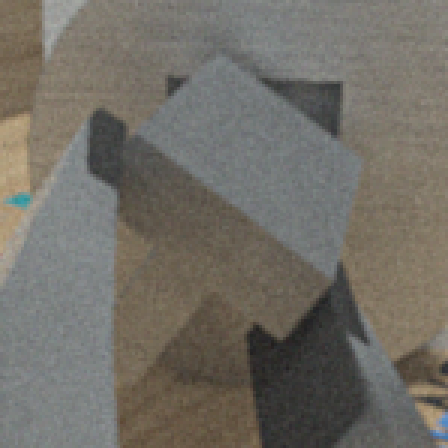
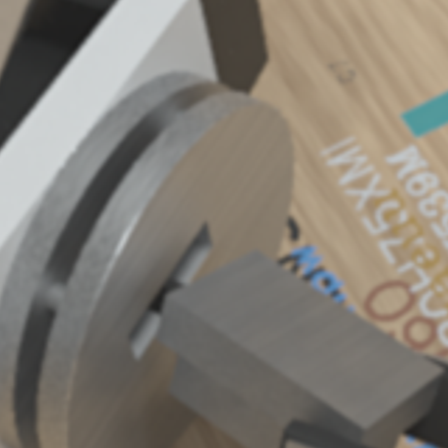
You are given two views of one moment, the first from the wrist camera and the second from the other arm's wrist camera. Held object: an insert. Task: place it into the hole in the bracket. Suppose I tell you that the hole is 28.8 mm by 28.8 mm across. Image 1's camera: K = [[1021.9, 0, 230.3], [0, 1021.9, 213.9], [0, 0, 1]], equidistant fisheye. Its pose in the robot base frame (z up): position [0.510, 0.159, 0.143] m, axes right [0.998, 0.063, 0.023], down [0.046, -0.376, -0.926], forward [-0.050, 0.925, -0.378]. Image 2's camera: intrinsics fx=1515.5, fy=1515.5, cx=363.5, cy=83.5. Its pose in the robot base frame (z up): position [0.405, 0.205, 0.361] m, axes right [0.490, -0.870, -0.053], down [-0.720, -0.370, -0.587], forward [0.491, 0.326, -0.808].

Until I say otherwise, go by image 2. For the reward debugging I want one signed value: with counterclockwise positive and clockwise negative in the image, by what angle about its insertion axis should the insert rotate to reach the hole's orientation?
34.1°
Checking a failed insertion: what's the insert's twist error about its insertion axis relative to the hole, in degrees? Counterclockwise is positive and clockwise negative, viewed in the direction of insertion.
-34.1°
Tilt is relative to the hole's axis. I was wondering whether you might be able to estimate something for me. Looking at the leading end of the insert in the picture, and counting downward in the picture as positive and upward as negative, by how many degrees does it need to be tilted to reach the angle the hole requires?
+7.8°
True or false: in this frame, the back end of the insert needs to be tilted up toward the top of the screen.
True
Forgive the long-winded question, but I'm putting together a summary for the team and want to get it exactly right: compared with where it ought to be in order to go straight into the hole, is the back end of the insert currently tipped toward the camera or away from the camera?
Toward
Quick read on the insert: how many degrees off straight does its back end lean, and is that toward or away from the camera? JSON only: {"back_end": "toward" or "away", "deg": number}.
{"back_end": "toward", "deg": 4.5}
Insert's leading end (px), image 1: [239, 172]
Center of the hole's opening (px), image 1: [251, 161]
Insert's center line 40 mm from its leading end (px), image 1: [181, 268]
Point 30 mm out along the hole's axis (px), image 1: [247, 232]
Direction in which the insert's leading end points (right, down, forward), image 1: [0.19, -0.34, 0.92]
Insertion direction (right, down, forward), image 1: [0.04, -0.38, 0.93]
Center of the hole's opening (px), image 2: [179, 310]
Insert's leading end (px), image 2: [196, 328]
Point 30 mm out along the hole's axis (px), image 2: [307, 371]
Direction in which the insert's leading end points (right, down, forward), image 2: [-0.80, -0.45, 0.41]
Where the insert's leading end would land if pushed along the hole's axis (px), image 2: [174, 318]
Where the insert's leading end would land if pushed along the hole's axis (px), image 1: [240, 161]
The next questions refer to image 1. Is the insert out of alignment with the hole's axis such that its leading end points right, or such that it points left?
Right
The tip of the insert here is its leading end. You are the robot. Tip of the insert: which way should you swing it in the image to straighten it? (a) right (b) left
b
